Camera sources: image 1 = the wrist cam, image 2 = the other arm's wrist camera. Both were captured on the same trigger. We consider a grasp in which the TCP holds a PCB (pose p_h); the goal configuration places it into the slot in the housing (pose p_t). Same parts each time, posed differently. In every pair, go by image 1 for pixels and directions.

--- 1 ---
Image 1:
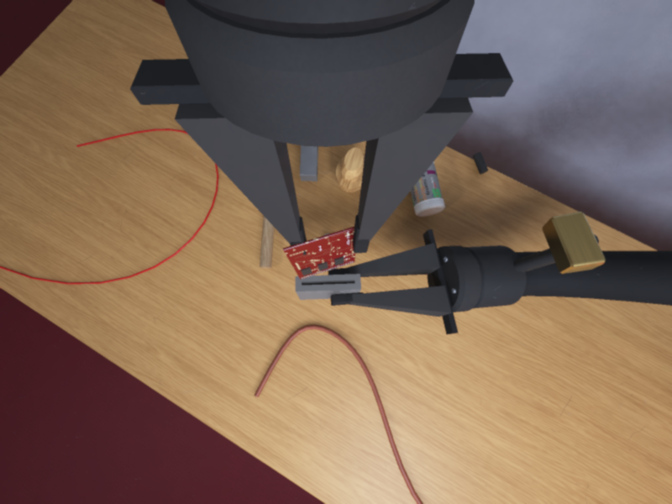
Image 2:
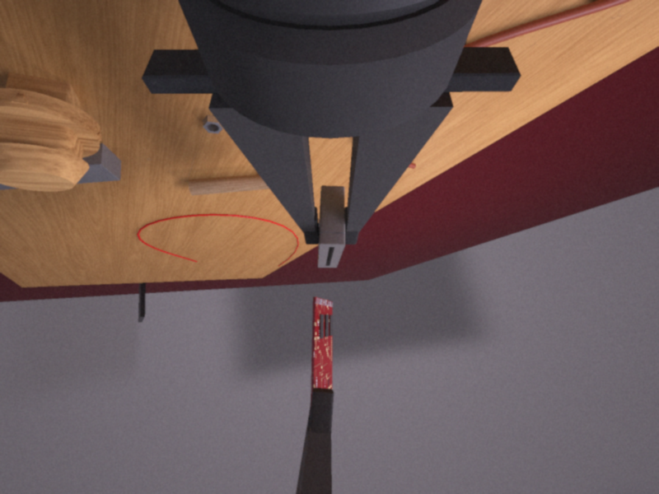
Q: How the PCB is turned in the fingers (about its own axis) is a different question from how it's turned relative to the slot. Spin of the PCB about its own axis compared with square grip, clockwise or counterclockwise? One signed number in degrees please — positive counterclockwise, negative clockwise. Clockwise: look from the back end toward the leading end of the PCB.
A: 16
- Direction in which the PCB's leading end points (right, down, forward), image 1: [0.04, 0.36, 0.93]
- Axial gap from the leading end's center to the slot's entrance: 29 mm

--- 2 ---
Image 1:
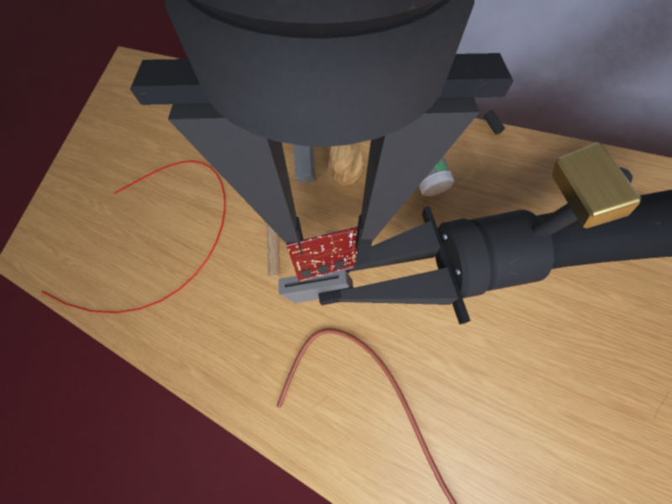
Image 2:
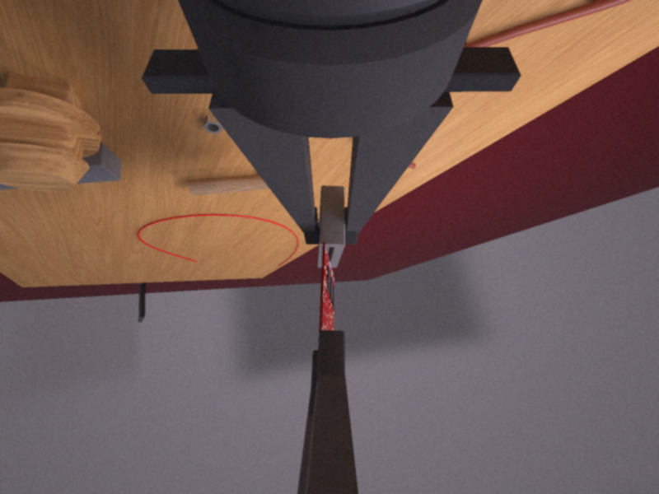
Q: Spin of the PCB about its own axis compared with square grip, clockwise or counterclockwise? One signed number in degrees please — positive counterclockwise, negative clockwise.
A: 14
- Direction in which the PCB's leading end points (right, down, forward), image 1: [0.00, 0.43, 0.90]
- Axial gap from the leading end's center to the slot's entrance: 8 mm
